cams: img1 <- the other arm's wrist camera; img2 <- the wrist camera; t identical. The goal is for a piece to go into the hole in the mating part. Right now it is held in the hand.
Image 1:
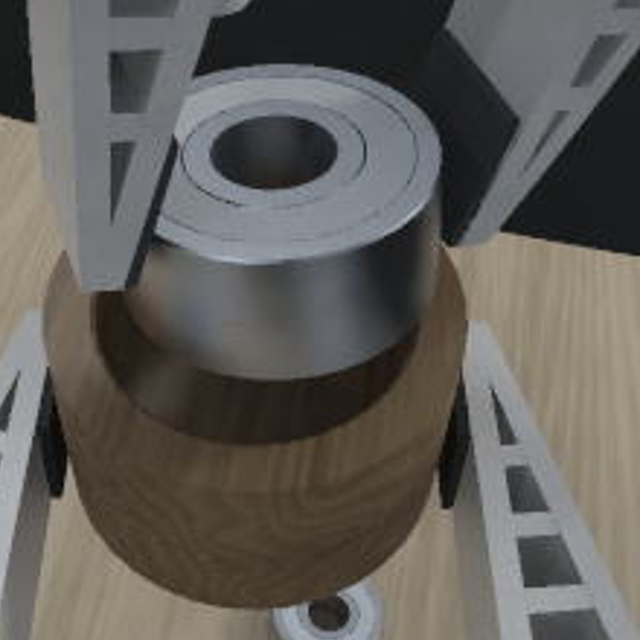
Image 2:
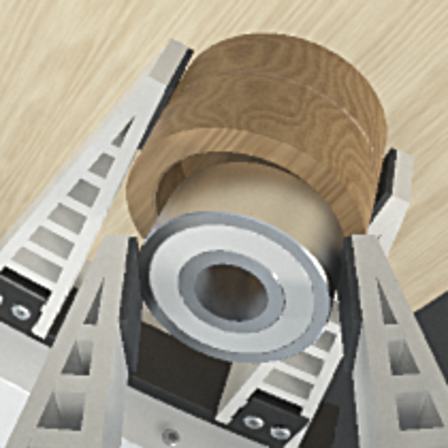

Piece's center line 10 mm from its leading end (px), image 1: (275, 196)
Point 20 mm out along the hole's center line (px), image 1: (255, 188)
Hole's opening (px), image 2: (242, 223)
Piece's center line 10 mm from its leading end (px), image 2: (239, 272)
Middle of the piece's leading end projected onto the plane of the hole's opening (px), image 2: (258, 223)
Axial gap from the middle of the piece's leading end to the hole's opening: 4.8 mm
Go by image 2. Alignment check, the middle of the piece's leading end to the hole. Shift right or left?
Left
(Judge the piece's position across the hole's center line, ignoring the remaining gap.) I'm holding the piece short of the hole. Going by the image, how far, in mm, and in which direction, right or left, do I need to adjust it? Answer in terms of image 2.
3.0 mm, left
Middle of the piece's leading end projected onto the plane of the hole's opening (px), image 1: (278, 292)
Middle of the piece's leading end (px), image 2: (252, 240)
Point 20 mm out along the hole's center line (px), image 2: (212, 299)
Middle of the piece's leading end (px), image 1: (279, 265)
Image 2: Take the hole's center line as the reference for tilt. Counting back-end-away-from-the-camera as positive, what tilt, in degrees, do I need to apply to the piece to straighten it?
9.5 degrees
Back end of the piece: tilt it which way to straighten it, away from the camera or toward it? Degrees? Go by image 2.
Away from the camera, 9.5°
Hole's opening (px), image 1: (254, 307)
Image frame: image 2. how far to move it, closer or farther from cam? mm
farther, 1.8 mm
